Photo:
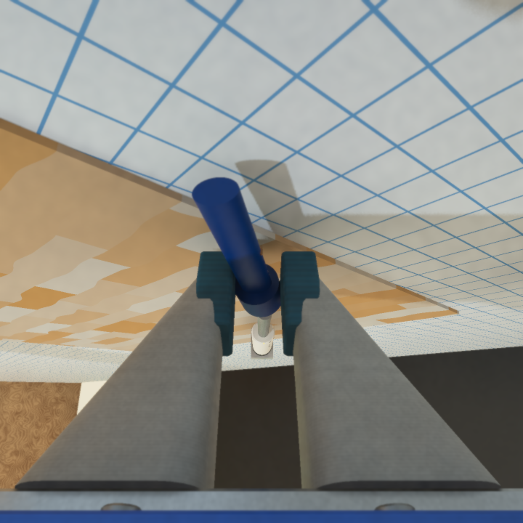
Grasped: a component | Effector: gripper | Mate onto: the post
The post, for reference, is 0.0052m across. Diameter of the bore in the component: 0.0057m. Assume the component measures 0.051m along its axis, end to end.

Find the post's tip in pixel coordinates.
(264, 312)
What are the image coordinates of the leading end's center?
(262, 297)
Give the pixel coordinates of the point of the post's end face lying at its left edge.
(257, 312)
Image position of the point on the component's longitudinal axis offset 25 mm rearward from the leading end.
(245, 258)
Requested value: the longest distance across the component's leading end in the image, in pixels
42
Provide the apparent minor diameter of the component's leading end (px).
39
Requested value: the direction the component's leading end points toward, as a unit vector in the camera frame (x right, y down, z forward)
[0.17, 0.45, 0.88]
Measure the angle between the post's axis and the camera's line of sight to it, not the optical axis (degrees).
12
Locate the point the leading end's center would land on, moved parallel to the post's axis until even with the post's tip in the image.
(261, 317)
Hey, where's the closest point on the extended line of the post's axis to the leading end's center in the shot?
(266, 291)
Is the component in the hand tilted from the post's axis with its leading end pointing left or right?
right
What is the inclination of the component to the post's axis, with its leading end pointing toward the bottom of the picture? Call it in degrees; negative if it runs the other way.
7
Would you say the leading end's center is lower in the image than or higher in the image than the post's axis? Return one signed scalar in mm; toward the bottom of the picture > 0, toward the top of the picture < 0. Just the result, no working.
1.7
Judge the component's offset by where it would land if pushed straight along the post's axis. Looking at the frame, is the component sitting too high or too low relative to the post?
Too low
